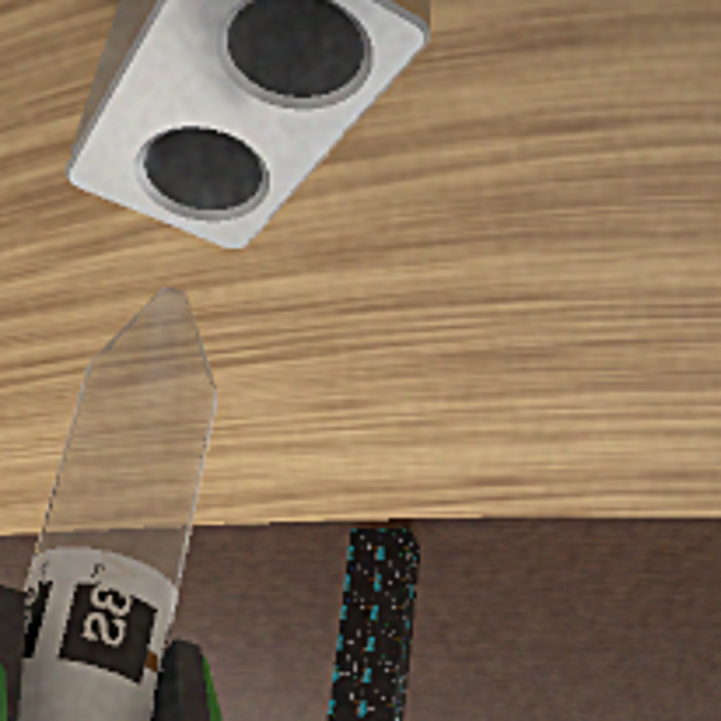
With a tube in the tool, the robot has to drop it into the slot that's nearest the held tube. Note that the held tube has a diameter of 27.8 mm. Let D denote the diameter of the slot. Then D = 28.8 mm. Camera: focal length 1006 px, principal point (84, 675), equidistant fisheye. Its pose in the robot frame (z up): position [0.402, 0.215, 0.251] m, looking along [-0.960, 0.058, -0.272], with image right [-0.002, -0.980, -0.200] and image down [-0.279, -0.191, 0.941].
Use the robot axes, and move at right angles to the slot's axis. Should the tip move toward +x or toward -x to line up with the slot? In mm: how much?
-x, 0.4 mm
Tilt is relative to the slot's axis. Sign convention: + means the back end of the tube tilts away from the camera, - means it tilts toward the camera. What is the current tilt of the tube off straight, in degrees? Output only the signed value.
-1.7
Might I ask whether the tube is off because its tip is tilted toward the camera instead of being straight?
No
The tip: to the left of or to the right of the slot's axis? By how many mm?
left, 0.9 mm
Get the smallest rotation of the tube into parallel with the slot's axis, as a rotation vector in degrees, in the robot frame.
[1, -2, 0]
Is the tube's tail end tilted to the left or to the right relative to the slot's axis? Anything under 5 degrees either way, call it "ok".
ok
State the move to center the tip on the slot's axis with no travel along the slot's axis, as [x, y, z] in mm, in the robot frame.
[-0.4, -0.9, 0.0]
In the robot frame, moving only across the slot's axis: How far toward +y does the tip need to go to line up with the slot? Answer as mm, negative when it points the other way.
-0.9
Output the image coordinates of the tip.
(172, 297)
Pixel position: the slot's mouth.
(201, 176)
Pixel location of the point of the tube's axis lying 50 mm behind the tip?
(126, 490)
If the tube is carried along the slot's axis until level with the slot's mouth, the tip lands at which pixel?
(198, 174)
